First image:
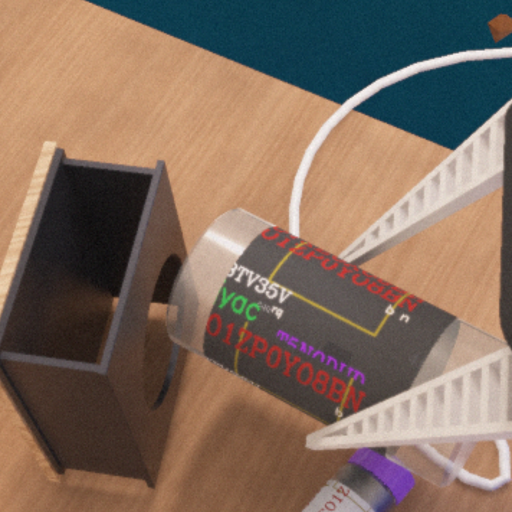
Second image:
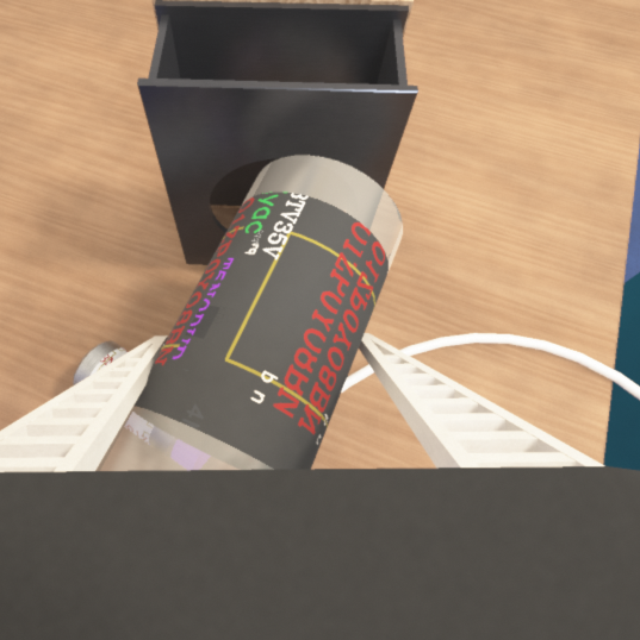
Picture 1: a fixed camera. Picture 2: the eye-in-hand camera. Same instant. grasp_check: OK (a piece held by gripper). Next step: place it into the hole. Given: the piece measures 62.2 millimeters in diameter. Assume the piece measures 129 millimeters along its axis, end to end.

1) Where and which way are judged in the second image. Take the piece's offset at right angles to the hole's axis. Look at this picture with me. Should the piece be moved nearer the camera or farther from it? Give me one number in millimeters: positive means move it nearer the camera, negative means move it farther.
-22.2 mm
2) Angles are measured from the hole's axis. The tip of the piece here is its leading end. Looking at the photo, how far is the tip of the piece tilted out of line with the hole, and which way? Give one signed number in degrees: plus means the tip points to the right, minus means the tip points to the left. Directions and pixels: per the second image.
21°
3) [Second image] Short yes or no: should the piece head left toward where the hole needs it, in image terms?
Yes
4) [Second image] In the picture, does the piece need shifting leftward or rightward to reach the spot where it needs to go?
It needs shifting leftward.
